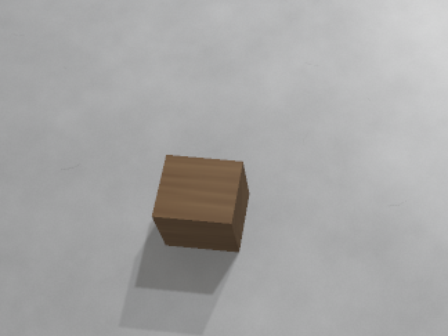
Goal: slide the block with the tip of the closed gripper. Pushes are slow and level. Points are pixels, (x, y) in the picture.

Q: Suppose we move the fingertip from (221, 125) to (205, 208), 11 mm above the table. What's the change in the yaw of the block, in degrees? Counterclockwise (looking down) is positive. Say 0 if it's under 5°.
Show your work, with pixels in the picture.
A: In the picture, it goes mostly down.
The center of mass is at (203, 204). Projected to the push's height, it's at (204, 209).
The push's line passes through the center of mass.
Pushing down, through the center of mass, slides it with almost no turn.
Answer: 0
